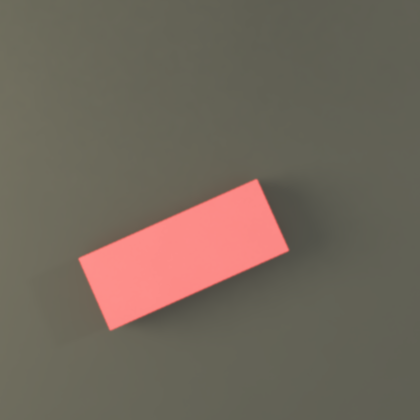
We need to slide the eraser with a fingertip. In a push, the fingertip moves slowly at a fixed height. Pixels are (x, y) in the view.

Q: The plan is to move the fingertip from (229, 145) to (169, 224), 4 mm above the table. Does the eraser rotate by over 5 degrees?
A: No
